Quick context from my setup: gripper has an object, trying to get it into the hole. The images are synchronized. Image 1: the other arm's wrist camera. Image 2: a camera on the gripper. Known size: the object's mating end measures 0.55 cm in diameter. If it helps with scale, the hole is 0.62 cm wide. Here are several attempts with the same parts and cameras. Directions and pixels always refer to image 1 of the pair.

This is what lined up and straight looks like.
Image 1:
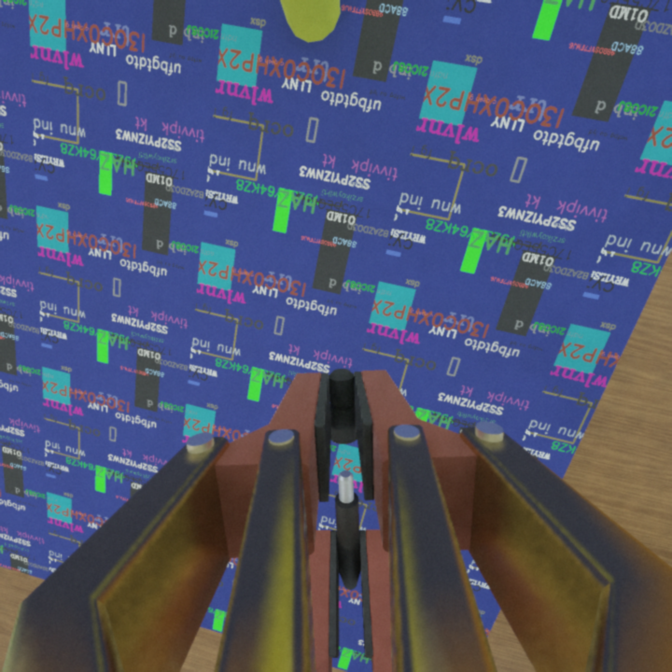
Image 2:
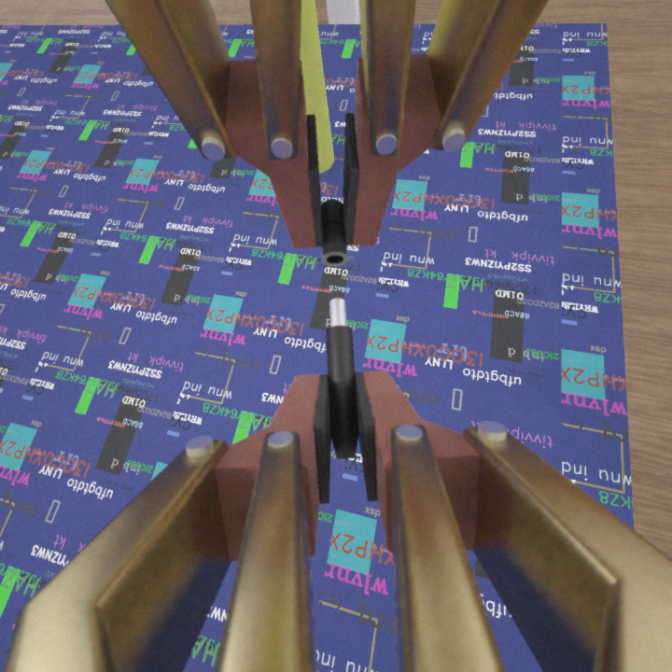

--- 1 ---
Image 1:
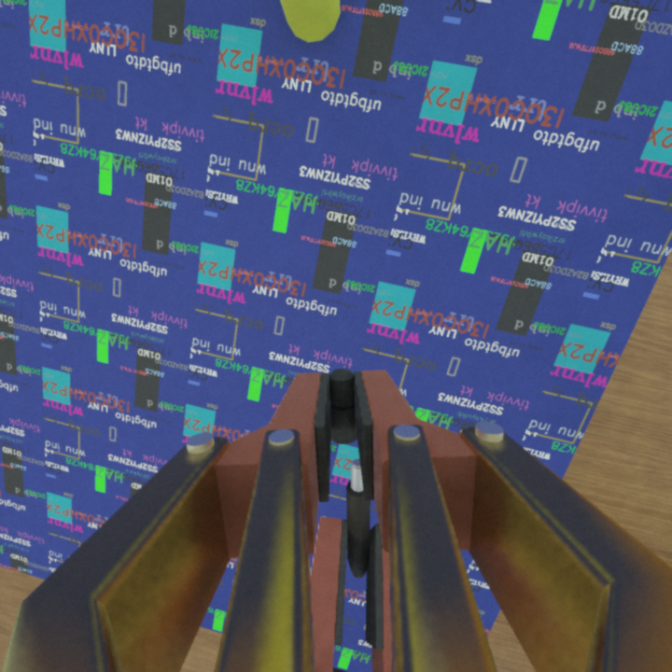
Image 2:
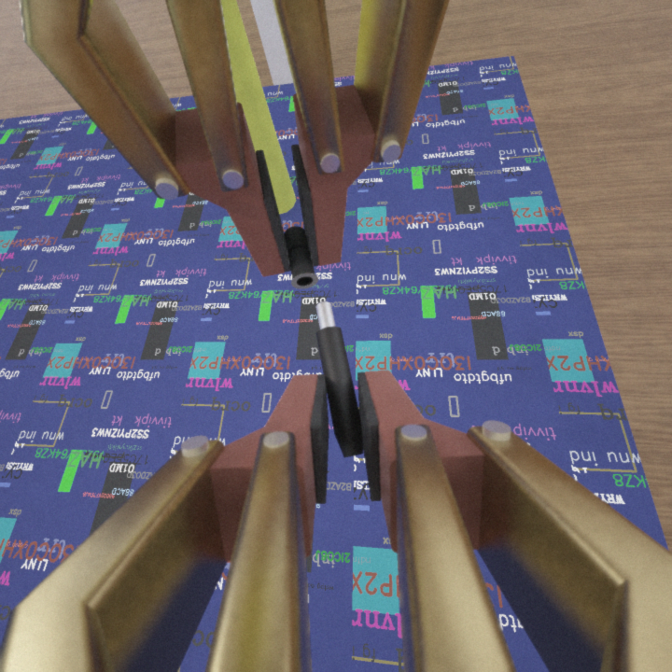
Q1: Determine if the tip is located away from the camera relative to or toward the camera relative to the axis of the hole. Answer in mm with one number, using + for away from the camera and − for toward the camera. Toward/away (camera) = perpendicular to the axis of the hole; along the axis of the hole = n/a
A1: -0.1
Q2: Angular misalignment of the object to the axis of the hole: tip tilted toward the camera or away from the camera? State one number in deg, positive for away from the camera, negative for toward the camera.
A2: -1
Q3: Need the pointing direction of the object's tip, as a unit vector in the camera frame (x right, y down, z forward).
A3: [-0.02, -0.97, -0.26]

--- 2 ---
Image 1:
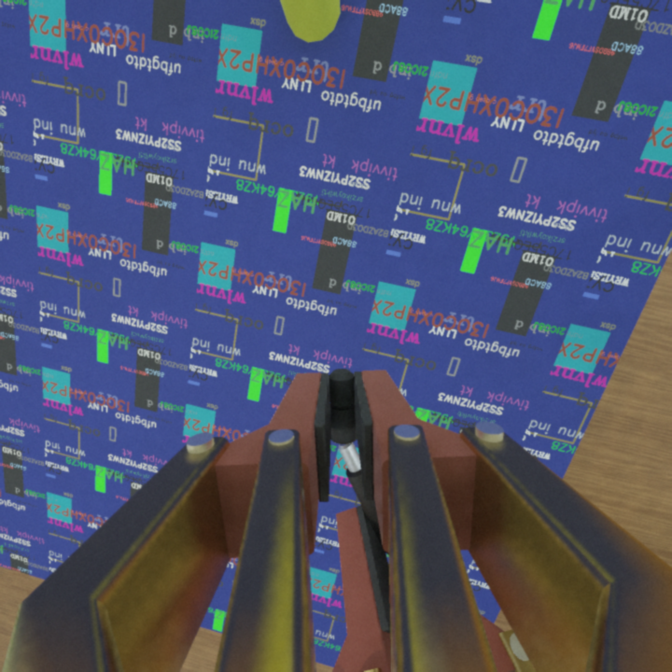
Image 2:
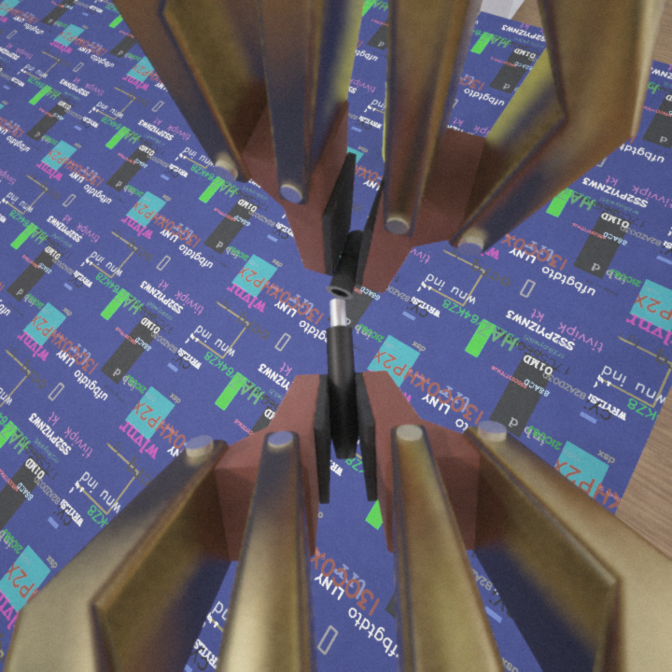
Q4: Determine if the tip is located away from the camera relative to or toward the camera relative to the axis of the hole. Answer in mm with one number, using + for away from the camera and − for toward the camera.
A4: -0.2
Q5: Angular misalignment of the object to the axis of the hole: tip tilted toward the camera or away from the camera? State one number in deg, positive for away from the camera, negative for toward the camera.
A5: 4
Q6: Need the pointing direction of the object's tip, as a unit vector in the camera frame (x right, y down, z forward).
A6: [-0.42, -0.90, -0.15]
